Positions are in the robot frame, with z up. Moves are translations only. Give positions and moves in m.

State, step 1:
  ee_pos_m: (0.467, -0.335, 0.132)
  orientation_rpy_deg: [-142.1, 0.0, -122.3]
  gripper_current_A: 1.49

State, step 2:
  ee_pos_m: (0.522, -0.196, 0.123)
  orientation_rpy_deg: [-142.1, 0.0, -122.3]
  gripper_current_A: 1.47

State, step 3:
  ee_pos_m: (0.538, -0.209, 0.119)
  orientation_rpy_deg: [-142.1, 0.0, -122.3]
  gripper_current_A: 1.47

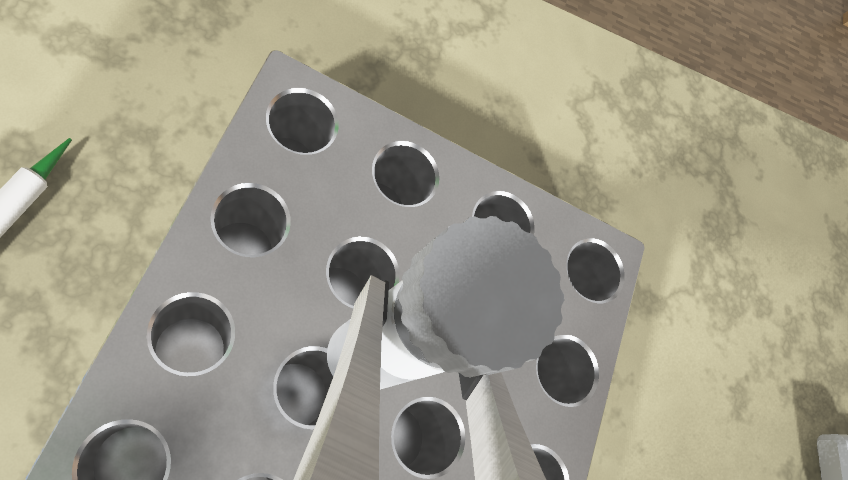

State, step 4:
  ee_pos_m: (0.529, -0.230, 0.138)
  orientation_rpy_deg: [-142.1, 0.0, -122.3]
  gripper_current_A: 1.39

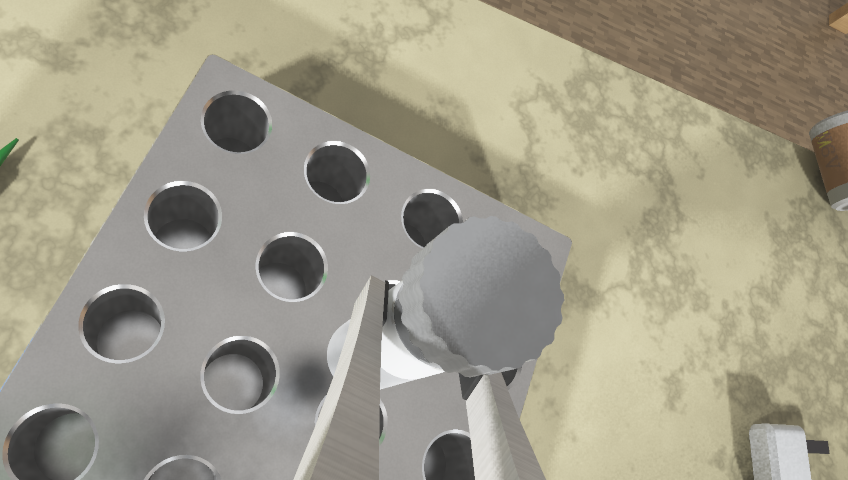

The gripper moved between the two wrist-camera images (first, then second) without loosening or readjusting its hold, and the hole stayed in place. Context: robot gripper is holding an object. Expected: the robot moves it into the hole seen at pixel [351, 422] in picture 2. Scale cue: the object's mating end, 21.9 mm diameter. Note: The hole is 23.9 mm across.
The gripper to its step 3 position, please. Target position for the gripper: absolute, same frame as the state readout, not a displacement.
(0.538, -0.209, 0.119)

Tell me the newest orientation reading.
[-142.1, 0.0, -122.3]
